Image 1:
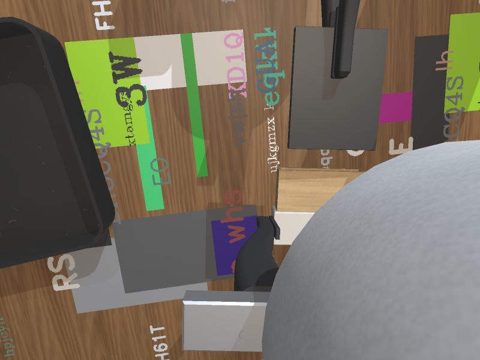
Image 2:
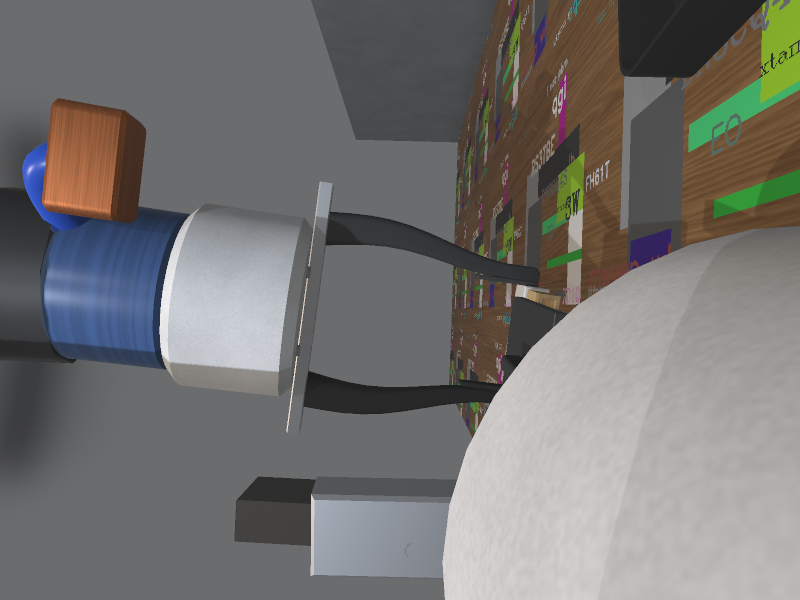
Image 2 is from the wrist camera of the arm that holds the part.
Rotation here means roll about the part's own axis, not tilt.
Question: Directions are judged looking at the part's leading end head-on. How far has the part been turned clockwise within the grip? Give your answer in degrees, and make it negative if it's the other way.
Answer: -5

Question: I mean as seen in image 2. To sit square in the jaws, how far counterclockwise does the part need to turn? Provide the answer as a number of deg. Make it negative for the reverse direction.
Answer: 5
